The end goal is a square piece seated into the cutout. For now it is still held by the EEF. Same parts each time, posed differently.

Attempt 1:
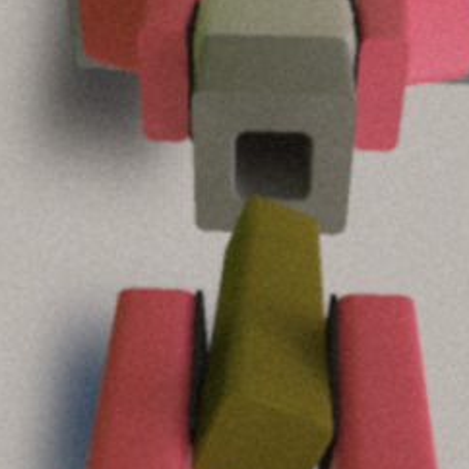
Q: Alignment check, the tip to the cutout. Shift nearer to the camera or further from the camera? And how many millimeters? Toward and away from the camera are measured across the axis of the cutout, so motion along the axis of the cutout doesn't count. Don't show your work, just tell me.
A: nearer, 2.8 mm
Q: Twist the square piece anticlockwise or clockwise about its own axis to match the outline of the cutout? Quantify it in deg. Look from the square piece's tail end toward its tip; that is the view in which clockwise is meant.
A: anticlockwise, 20.6 degrees
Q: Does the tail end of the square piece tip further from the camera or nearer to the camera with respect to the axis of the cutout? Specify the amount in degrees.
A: nearer, 10.2 degrees
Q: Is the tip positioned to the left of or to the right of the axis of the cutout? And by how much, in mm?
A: left, 0.1 mm
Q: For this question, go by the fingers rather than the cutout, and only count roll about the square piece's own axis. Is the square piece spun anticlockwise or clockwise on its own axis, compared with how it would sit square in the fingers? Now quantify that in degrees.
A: clockwise, 20.7 degrees
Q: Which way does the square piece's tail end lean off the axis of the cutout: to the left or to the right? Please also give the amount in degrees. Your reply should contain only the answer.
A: left, 0.9 degrees
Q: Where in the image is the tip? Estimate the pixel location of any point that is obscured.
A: (271, 239)
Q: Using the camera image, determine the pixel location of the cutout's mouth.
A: (272, 167)
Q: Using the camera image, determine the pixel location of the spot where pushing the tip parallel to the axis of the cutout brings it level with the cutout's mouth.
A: (271, 180)

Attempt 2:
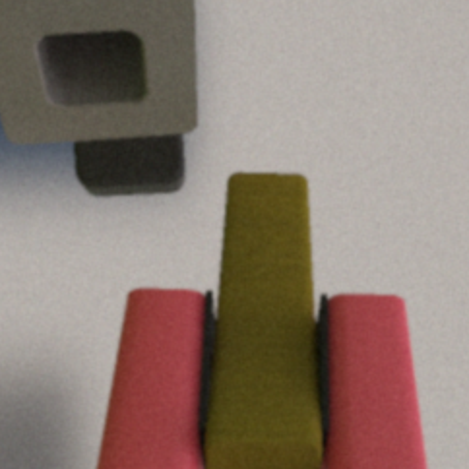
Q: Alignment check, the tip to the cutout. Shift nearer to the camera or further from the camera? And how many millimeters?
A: nearer, 25.4 mm
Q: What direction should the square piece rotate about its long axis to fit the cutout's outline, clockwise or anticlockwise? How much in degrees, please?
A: 0.0 degrees
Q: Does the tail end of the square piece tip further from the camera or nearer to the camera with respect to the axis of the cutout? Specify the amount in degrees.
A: nearer, 23.1 degrees
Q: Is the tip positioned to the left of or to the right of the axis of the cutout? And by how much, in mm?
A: right, 22.7 mm
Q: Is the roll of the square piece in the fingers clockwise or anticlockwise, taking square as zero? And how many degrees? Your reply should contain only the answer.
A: 0.0 degrees
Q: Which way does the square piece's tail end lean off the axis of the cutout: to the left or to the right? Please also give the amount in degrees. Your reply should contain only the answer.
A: left, 7.6 degrees
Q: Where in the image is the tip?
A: (267, 206)
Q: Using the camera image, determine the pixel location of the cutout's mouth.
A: (93, 72)
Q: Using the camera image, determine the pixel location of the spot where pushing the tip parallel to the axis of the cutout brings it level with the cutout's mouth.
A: (261, 170)

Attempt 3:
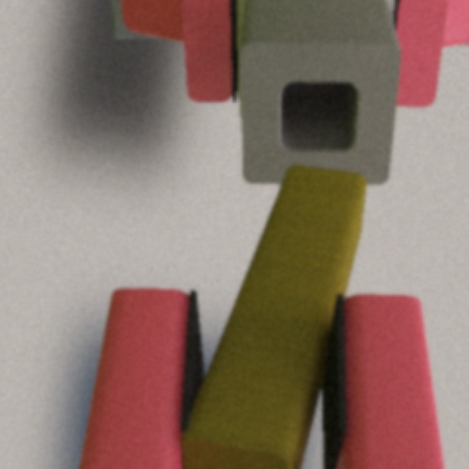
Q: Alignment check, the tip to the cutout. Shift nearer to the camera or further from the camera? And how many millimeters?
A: 0.0 mm
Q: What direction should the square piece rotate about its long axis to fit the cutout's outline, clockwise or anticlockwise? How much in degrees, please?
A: anticlockwise, 1.2 degrees
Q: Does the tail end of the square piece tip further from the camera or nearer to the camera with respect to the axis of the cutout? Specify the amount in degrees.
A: further, 1.2 degrees
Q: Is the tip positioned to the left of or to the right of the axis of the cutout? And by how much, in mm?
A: 0.0 mm
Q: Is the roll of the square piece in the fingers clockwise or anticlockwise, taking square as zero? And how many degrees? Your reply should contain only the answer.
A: anticlockwise, 0.5 degrees
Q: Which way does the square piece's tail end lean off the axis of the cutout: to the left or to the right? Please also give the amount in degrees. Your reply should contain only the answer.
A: left, 12.7 degrees
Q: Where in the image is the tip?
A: (324, 201)
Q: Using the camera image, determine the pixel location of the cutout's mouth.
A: (318, 117)
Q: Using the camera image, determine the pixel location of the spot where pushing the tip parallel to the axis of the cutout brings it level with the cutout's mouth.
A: (318, 117)

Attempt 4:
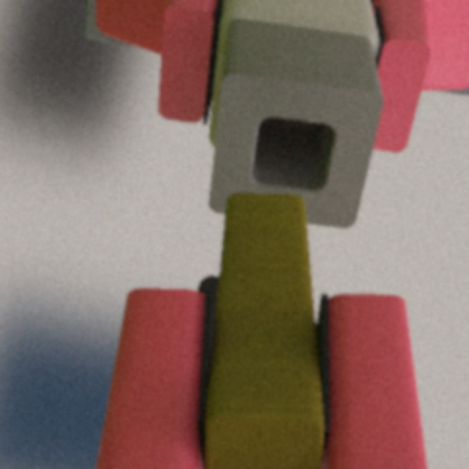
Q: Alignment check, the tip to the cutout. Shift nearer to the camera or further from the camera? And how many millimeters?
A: nearer, 1.3 mm
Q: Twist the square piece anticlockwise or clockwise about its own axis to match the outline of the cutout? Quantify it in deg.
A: clockwise, 6.2 degrees
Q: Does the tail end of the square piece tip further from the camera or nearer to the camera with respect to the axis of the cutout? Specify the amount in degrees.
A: nearer, 6.9 degrees
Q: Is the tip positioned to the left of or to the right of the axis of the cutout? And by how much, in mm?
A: left, 4.7 mm
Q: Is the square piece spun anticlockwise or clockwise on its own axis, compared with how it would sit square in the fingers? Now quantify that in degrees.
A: 0.0 degrees
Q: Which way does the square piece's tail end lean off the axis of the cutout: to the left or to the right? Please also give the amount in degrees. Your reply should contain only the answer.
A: right, 0.6 degrees
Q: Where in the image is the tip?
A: (265, 228)
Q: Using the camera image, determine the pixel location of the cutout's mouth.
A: (292, 155)
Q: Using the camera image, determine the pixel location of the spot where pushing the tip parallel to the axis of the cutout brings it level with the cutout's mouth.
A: (266, 162)

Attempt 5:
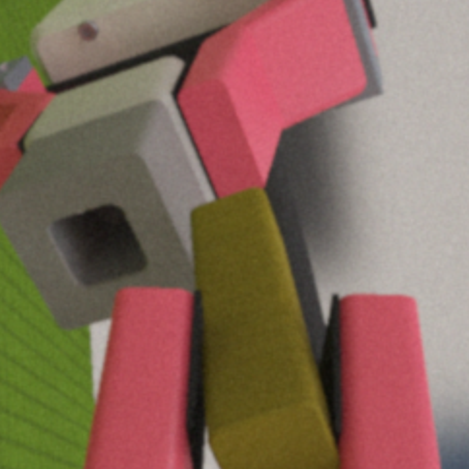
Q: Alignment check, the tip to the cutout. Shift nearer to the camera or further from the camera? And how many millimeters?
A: further, 13.4 mm
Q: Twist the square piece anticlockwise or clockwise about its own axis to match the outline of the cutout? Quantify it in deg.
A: anticlockwise, 1.6 degrees
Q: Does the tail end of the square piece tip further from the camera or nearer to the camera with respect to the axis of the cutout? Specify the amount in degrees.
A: nearer, 3.9 degrees
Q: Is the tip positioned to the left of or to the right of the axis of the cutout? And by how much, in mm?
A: right, 20.8 mm
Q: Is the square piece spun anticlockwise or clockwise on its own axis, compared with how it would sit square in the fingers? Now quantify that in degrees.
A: anticlockwise, 19.7 degrees
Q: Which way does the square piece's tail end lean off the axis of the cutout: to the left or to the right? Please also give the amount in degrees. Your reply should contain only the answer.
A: right, 7.9 degrees
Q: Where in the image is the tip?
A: (236, 229)
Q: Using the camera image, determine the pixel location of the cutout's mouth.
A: (98, 247)
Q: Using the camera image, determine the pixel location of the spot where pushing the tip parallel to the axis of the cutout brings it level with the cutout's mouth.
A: (239, 215)

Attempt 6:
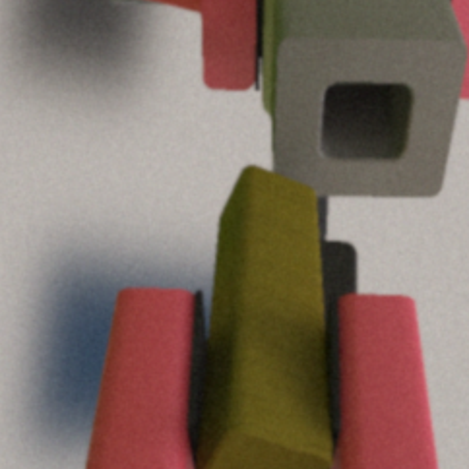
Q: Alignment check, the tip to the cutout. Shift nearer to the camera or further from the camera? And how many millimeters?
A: nearer, 9.4 mm
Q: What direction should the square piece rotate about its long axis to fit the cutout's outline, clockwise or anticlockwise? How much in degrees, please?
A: anticlockwise, 22.0 degrees
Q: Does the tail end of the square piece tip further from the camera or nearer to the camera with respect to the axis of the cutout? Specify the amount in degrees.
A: nearer, 4.8 degrees
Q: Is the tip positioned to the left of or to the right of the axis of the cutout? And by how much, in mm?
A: left, 16.3 mm
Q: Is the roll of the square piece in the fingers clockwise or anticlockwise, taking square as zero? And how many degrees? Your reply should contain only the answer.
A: clockwise, 22.0 degrees
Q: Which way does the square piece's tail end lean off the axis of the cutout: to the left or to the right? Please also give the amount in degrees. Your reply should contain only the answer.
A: left, 0.7 degrees
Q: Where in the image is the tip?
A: (267, 206)
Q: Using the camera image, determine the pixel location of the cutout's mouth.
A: (365, 123)
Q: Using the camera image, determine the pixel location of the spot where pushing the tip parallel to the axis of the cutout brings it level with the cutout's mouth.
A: (266, 184)

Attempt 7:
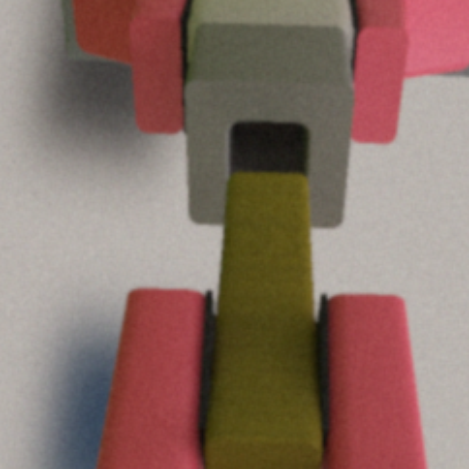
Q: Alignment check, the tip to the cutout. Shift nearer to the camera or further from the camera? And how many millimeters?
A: 0.0 mm
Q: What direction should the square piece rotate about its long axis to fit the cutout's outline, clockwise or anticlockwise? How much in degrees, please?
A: 0.0 degrees
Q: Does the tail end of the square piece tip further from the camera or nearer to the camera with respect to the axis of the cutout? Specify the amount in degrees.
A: 0.0 degrees
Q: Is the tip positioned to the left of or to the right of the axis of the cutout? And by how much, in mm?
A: 0.0 mm
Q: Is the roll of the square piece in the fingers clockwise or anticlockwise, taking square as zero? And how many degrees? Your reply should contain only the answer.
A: 0.0 degrees
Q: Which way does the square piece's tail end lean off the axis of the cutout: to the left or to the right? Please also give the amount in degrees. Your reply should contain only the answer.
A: 0.0 degrees
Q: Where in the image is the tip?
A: (267, 206)
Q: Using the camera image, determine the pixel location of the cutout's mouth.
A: (267, 158)
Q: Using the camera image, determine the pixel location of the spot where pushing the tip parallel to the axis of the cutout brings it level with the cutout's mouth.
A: (267, 158)
